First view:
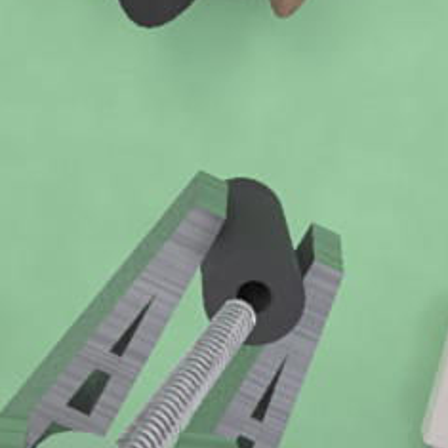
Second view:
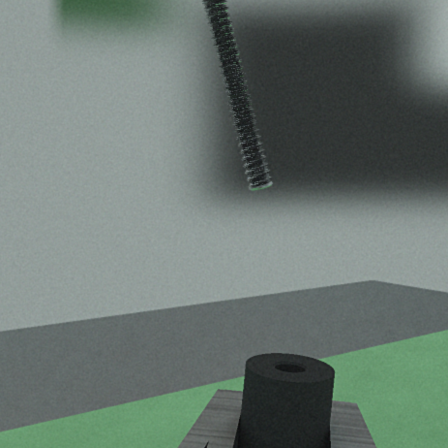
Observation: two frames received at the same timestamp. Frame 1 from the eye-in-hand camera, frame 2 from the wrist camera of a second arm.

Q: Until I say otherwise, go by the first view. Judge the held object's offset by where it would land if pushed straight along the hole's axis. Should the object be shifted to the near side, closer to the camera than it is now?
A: No
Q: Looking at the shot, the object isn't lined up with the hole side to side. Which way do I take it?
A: Right
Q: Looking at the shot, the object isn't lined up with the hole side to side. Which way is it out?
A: Left
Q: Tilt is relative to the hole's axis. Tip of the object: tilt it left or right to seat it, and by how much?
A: Left by 20°
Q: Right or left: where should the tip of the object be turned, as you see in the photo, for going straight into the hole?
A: left
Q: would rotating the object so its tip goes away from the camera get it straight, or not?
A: no
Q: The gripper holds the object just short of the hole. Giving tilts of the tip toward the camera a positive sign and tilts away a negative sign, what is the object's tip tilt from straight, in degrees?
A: -4°
